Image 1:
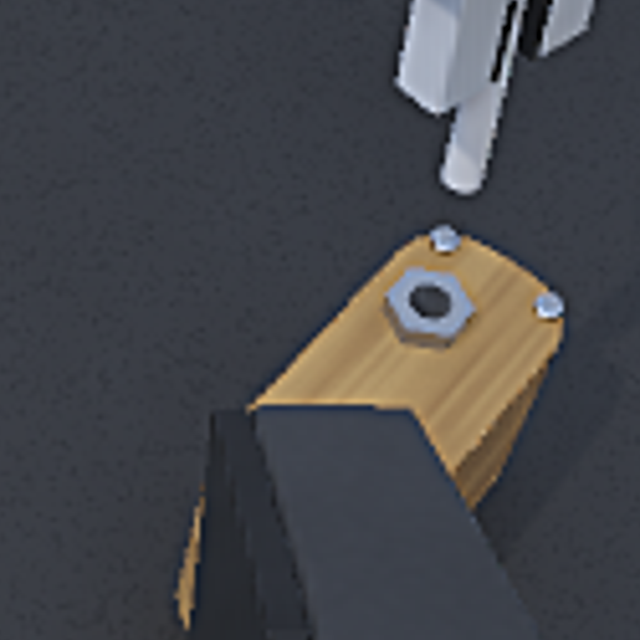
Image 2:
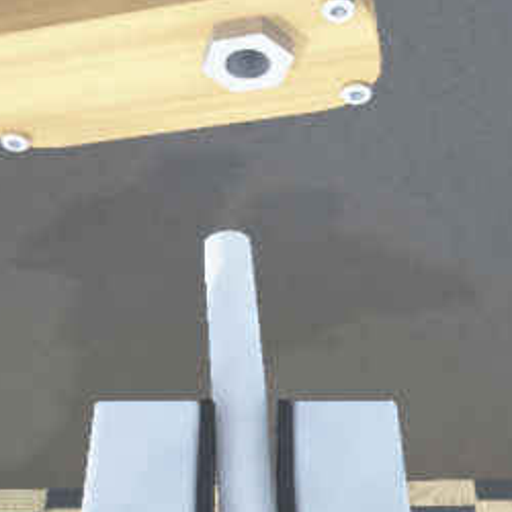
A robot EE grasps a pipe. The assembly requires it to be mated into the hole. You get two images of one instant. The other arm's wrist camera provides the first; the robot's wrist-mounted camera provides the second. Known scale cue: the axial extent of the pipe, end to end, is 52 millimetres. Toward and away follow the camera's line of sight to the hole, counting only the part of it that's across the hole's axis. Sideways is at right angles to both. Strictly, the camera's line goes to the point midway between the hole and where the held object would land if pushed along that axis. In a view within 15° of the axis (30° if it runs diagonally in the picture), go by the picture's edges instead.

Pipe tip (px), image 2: [227, 244]
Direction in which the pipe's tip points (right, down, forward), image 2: [-0.08, -0.68, 0.73]
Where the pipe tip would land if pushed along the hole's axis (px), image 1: [418, 309]
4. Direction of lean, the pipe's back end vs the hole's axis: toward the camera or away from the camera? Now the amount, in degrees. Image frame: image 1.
8° away
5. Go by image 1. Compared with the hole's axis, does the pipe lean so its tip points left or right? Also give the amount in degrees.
3° right
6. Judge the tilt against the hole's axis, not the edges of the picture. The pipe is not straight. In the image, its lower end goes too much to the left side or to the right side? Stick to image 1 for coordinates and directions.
right
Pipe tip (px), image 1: [461, 179]
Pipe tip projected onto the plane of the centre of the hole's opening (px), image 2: [230, 64]
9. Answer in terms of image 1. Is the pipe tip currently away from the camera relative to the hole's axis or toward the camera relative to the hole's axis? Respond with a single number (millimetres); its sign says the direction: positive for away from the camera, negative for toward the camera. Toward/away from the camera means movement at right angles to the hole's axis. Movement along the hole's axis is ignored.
-2.5
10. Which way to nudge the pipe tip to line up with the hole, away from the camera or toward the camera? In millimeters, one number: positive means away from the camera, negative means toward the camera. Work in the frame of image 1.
2.5
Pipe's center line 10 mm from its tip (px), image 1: [473, 129]
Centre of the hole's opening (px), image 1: [430, 301]
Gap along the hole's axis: 33.3 mm
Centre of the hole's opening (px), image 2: [247, 64]
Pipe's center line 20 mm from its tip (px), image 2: [237, 381]
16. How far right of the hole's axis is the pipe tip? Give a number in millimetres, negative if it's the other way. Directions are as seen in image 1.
-1.5
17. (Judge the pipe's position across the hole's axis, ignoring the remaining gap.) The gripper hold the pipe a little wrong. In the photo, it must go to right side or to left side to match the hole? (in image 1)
Right side
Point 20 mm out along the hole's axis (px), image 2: [247, 165]
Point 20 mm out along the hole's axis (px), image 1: [456, 225]
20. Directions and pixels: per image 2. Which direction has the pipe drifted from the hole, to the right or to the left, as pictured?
It has drifted to the left.
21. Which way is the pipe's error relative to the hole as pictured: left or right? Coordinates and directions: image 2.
Left
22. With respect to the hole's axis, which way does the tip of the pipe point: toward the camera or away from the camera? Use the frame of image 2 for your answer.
Away
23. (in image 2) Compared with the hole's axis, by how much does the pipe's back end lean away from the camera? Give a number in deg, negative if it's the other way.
-7
